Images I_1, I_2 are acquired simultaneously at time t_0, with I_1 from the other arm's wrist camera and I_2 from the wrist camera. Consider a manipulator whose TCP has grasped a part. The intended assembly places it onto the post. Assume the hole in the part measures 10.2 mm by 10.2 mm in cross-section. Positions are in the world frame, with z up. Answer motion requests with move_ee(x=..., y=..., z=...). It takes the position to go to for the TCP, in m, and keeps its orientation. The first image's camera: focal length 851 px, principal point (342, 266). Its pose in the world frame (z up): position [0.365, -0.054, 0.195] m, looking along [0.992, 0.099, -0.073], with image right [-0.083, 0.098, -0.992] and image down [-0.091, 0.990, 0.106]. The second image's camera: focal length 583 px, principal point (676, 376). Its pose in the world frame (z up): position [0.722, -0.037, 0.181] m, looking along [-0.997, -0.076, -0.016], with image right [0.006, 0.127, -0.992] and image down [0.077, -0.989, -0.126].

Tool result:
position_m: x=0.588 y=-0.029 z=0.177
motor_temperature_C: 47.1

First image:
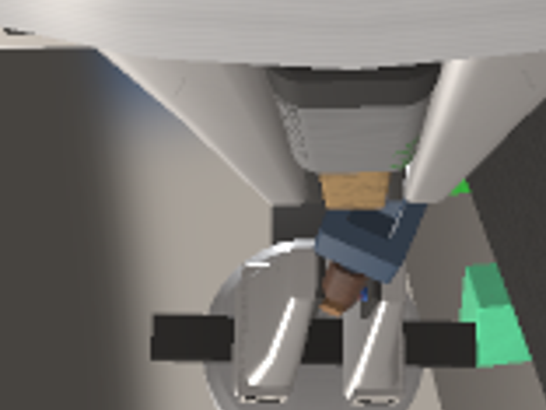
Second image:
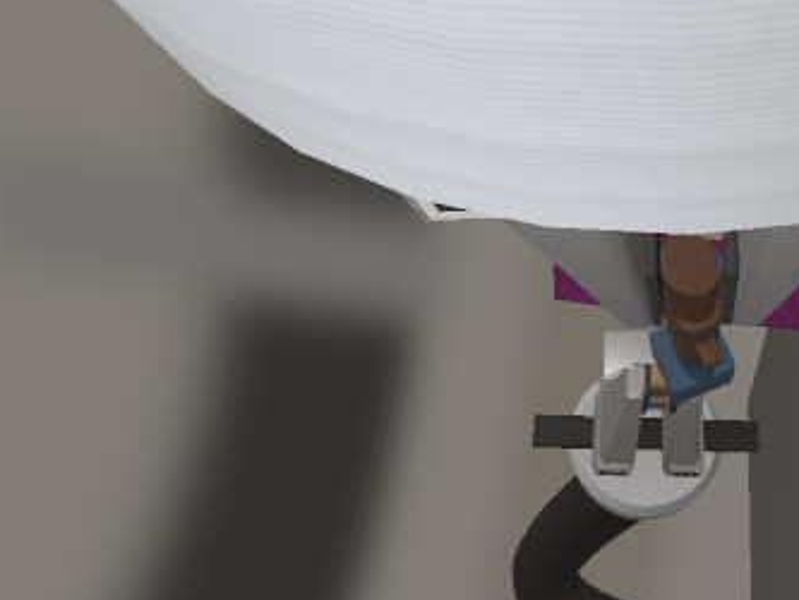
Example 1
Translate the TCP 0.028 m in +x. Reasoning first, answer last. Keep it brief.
Now at x=0.588 y=-0.029 z=0.177
Move by x=0.028 y=0.000 z=0.000
x: 0.588 + 0.028 = 0.616
y: -0.029 + 0.000 = -0.029
z: 0.177 + 0.000 = 0.177
Answer: move_ee(x=0.616, y=-0.029, z=0.177)
